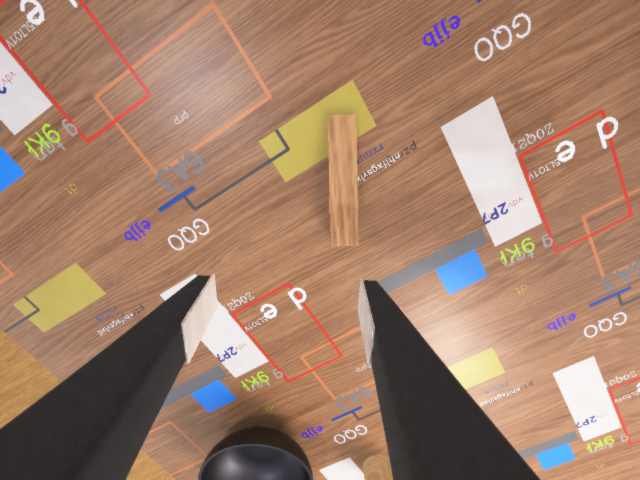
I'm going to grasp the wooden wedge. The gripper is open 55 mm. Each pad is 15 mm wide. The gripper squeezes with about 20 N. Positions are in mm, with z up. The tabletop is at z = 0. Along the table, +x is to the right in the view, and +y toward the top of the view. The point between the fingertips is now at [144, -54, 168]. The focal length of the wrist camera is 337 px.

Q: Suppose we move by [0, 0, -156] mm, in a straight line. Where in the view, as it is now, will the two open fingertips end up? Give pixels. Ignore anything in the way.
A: [270, 192] and [338, 194]

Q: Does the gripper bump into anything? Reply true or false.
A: true

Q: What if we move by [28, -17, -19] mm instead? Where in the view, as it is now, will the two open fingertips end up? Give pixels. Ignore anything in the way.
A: [293, 302] and [413, 305]

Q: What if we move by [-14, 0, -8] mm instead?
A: [188, 279] and [323, 283]
